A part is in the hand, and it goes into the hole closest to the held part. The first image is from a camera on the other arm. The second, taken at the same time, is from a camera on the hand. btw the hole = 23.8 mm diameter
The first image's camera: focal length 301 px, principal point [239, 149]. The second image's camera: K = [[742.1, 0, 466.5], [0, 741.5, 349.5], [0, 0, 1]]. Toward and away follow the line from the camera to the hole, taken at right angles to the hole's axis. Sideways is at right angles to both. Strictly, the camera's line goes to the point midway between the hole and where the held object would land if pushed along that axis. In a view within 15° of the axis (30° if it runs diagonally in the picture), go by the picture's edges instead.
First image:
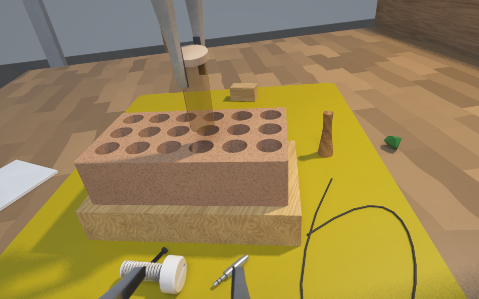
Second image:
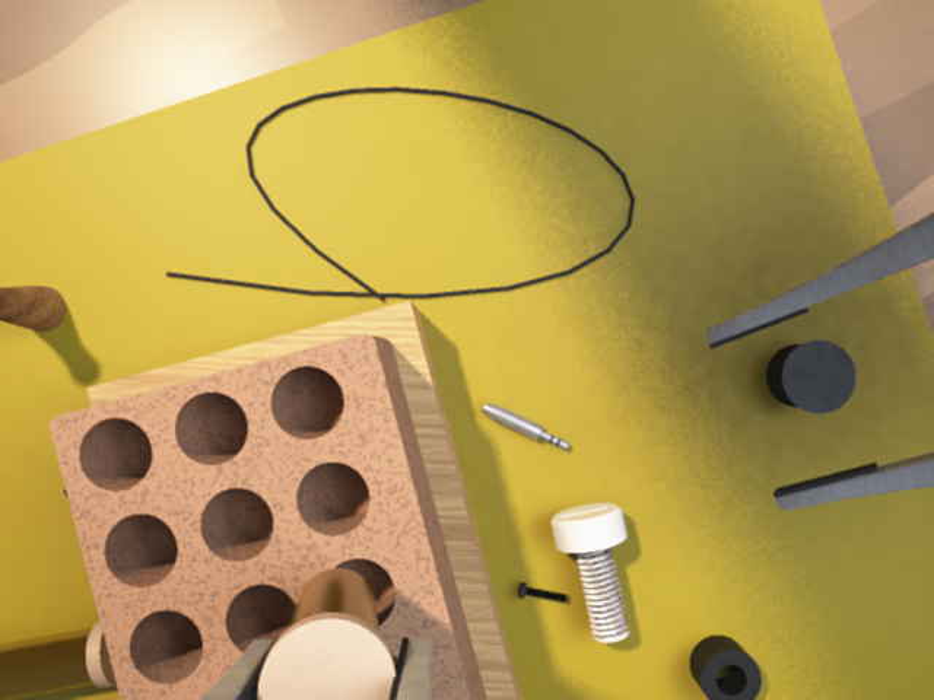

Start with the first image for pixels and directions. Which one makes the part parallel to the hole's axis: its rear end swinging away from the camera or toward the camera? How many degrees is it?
Away, 10°
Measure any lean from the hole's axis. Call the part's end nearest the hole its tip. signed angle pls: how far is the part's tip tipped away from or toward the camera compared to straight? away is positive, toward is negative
+10°
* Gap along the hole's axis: 20.9 mm
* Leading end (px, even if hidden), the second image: [336, 607]
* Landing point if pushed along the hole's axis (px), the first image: [205, 145]
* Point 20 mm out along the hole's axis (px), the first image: [197, 128]
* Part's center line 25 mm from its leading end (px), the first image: [198, 103]
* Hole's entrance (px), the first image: [201, 146]
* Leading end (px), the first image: [202, 125]
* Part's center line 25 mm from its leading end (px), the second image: [334, 629]
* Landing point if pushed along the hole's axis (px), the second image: [348, 585]
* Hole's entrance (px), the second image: [358, 595]
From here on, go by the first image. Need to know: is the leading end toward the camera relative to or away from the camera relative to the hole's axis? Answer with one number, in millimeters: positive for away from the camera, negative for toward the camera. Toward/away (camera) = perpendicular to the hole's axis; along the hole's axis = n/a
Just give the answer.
1.1
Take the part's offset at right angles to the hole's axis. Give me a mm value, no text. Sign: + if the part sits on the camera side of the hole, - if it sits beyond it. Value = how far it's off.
-1.1
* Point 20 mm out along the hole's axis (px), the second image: [348, 616]
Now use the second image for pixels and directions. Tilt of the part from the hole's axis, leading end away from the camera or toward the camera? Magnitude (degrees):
Away, 9°
